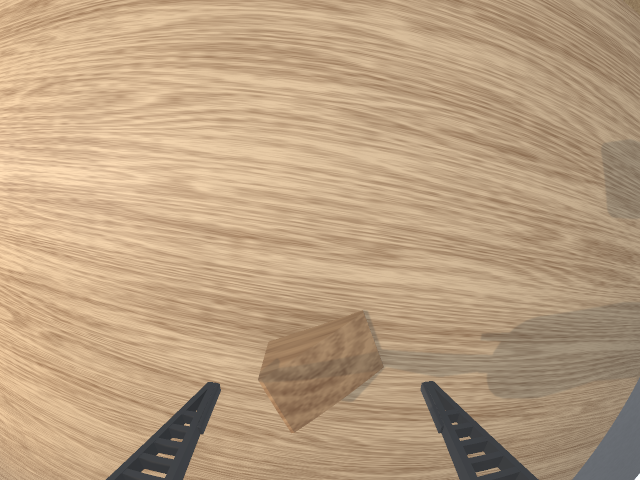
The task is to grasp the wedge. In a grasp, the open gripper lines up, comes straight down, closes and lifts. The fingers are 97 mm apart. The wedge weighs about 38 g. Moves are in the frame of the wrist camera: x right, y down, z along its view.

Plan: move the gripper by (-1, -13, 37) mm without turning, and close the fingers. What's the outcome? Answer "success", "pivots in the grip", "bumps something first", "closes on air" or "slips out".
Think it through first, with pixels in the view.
Open fingertips: (235, 339) and (402, 338)
Their height above the table: 18 mm
Way in: clear.
The fingers overlap it by 7 mm from their tips.
They meet a corner or a slope.
That's too steep for friction to hold.
Answer: slips out

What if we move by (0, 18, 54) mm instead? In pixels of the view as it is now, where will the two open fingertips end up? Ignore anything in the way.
(246, 376) and (394, 375)

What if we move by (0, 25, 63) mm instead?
(249, 380) and (391, 379)

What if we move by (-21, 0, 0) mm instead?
(182, 382) and (379, 388)
